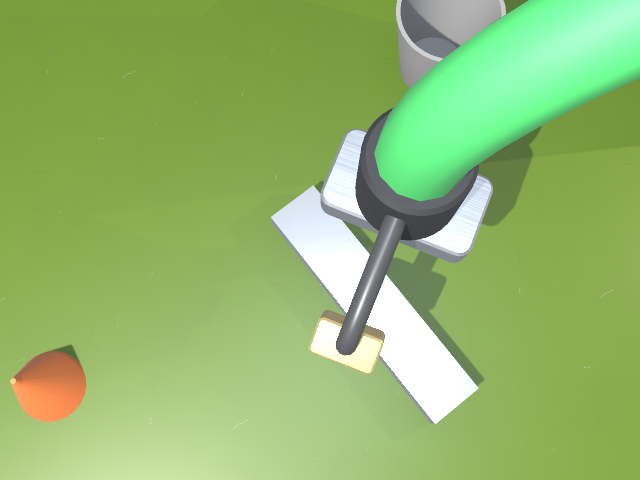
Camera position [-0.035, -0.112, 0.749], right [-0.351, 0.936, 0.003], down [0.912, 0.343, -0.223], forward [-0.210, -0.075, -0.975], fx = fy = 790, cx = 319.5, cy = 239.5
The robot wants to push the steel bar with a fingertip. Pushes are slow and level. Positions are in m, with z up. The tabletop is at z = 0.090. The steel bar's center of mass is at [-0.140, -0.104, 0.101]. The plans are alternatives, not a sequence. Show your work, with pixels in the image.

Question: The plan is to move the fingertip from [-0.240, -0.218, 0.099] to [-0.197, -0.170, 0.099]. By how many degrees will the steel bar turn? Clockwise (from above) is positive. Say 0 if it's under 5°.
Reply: Center of mass: [371, 302]
Path: [286, 150] to [321, 213]
Looking along the push, its line passes 0.001 m right of the center of mass.
That leaves almost no lever to turn it.
Answer: 0

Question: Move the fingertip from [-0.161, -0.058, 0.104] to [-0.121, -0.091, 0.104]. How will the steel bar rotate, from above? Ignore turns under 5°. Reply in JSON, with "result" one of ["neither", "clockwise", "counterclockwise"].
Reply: Center of mass: [371, 302]
Path: [433, 297] to [379, 328]
Looking along the push, its line passes 0.022 m left of the center of mass.
Pushing on the left turns it clockwise.
Answer: {"result": "clockwise"}

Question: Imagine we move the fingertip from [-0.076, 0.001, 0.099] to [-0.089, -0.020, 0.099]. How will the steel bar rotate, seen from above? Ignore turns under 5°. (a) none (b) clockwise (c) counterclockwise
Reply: Center of mass: [371, 302]
Path: [467, 422] to [448, 398]
The line of the push goes through the center of mass.
That leaves almost no lever to turn it.
Answer: a

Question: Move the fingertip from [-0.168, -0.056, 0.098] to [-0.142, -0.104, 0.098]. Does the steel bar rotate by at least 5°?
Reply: Center of mass: [371, 302]
Path: [436, 292] to [371, 301]
Looking along the push, its line passes 0.002 m right of the center of mass.
That leaves almost no lever to turn it.
Answer: No.

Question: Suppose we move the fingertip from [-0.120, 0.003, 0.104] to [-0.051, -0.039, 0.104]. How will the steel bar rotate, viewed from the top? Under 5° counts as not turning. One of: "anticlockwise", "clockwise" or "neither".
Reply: Center of mass: [371, 302]
Path: [488, 371] to [410, 435]
Looking along the push, its line passes 0.102 m left of the center of mass.
Pushing on the left turns it clockwise.
Answer: clockwise
